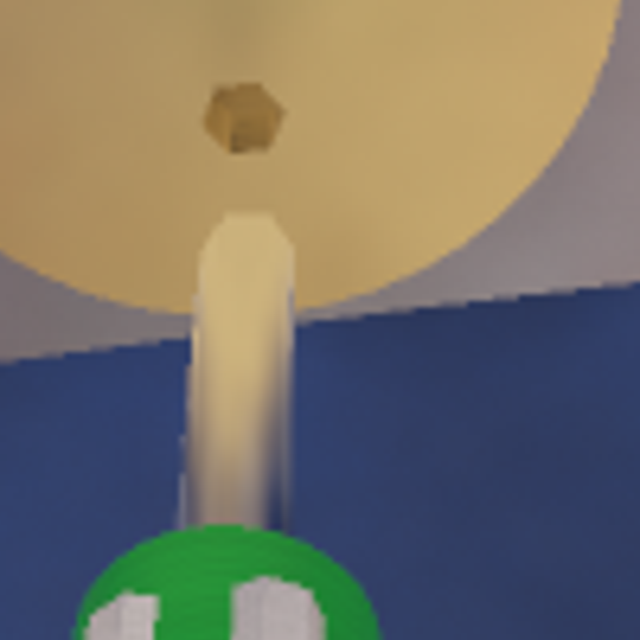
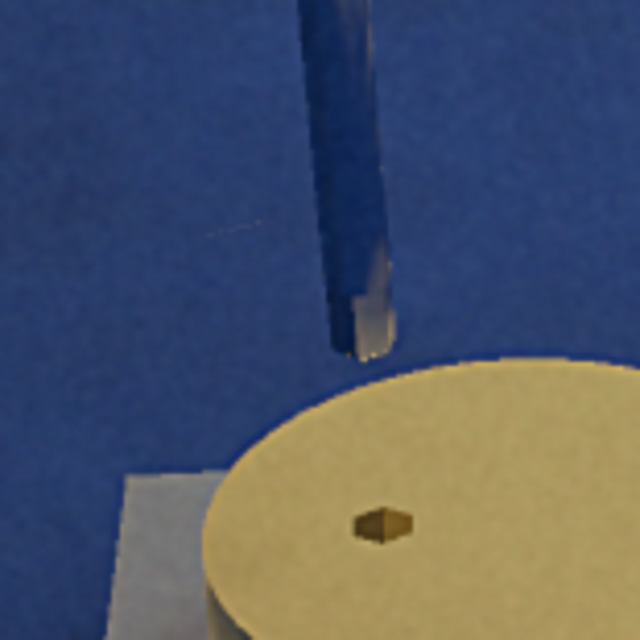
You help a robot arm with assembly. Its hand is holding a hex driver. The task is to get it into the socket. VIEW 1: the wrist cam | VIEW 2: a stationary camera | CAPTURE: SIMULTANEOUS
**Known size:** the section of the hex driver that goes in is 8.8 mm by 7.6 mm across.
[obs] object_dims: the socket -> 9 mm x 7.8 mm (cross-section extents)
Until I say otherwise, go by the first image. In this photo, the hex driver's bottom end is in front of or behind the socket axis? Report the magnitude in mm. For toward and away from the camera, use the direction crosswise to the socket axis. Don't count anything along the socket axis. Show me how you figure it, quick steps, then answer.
The first image: tip at (247, 247), socket at (243, 118)
The second image: tip at (363, 345), socket at (382, 525)
Let g be the gap along the axis, d the offset away from the first image's camera, and s the offset to the right in the first image
s ≈ 2.1 mm
In the first image it looks 12.1 mm out along the axis: 0.39 g + 0.92 d - 0.01 s = 12.1
In the second image it looks 23.4 mm out along the axis: 0.83 g + 0.17 d - 0.52 s = 23.4
Solving: g = 29.4 mm, d = 0.7 mm
Final answer: 0.7 mm behind
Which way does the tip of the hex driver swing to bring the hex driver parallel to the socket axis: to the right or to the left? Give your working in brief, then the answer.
Tip at (247, 247)
50 mm back along its center line: (231, 560)
If it were straight, that would be at (213, 544)
The difference has a component of 19.5 px to the right
At about 13.3 px/mm, that's 19.5 / 13.3 = 1.5 mm
Its rear end leans asin(1.5 / 50) = 2° that way, so its tip points to the left
Final answer: right
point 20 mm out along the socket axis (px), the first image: (232, 197)
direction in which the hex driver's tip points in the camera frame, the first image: [-0.03, -0.60, 0.80]
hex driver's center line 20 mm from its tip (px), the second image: (351, 212)
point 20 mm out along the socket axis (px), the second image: (376, 398)
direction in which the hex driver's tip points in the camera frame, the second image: [-0.02, 0.88, 0.47]
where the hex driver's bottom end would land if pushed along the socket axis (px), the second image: (373, 533)
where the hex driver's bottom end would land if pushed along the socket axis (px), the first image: (262, 126)
